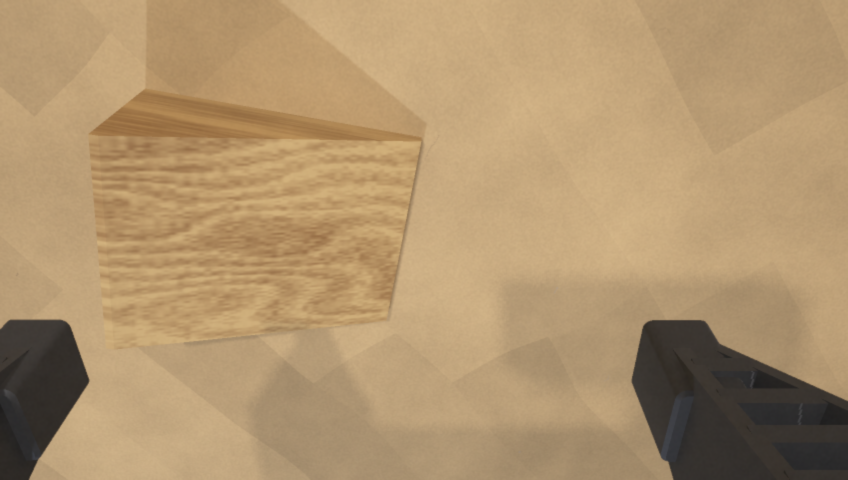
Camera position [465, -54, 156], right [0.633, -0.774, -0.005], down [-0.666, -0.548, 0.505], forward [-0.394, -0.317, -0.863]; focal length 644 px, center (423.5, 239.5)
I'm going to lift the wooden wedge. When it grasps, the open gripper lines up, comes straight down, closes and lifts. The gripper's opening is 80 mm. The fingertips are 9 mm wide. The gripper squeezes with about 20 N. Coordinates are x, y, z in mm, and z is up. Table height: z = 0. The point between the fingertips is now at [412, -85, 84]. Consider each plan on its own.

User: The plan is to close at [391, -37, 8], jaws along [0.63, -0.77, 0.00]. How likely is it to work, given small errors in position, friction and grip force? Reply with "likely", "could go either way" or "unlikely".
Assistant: unlikely

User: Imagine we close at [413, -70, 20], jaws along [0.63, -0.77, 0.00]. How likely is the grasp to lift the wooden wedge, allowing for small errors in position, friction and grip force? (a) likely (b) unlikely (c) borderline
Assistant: b

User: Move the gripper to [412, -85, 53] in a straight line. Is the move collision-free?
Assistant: Yes.
